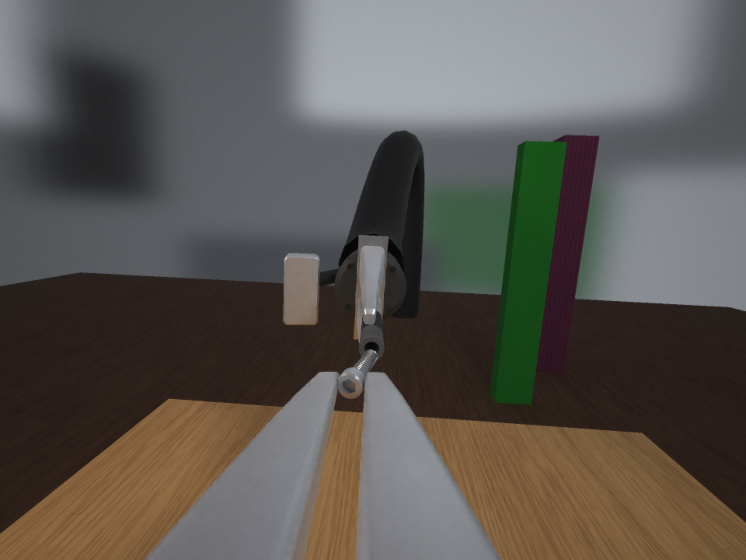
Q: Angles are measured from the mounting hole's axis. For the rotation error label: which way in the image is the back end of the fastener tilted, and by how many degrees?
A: Left, 14.8°

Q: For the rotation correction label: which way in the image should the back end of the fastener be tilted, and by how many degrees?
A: Right, 14.8°

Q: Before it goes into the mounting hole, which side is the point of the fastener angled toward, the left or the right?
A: It's angled toward the right.
